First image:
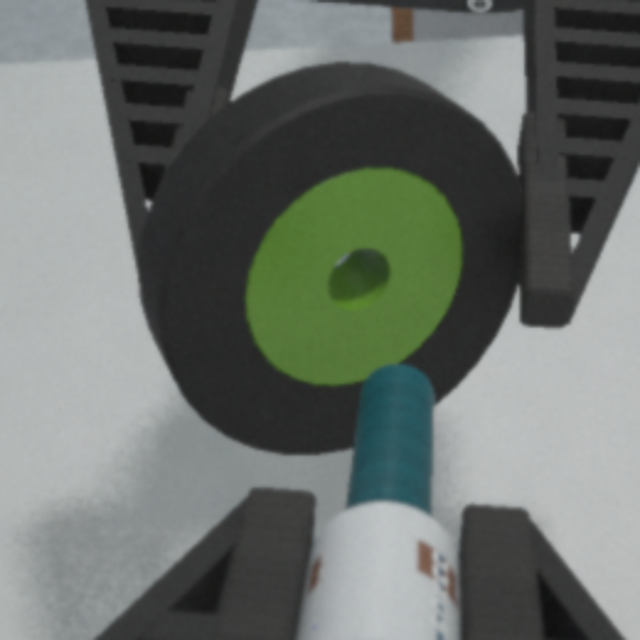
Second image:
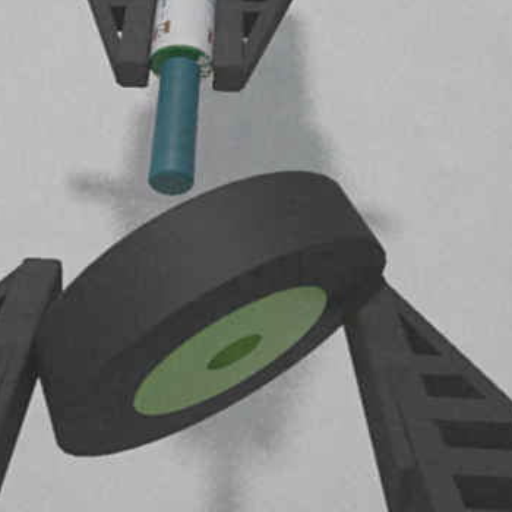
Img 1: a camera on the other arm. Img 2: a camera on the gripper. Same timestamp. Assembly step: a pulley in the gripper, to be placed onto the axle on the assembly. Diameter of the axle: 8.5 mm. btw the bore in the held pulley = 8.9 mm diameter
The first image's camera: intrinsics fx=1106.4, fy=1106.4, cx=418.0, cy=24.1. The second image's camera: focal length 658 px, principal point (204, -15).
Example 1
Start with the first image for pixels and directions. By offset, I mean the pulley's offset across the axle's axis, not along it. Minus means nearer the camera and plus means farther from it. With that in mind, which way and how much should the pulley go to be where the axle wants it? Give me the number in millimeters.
+4 mm
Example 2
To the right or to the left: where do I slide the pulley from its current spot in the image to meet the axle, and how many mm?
To the right, 6 mm
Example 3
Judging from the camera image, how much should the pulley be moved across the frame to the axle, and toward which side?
6 mm toward the right
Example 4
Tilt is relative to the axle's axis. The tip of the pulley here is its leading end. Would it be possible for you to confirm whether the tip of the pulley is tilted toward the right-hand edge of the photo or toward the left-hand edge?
It is tilted toward the right-hand edge.
